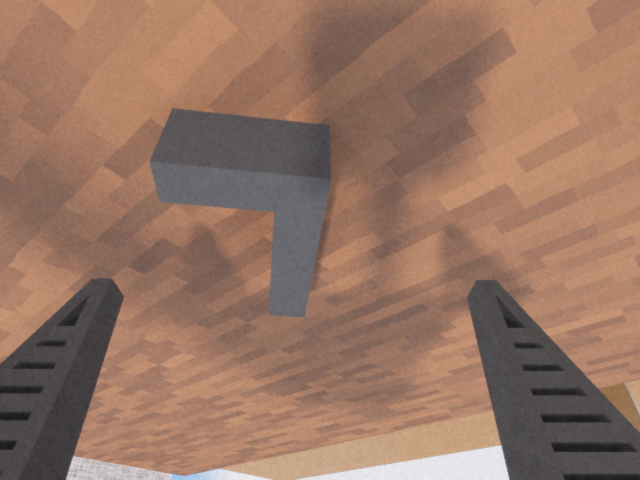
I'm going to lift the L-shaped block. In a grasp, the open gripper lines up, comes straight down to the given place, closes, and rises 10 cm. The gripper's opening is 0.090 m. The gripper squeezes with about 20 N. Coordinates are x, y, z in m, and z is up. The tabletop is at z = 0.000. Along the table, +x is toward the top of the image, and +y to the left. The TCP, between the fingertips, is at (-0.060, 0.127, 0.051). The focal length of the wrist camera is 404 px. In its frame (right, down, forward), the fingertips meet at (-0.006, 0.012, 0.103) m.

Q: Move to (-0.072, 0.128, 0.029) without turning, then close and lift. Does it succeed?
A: No.
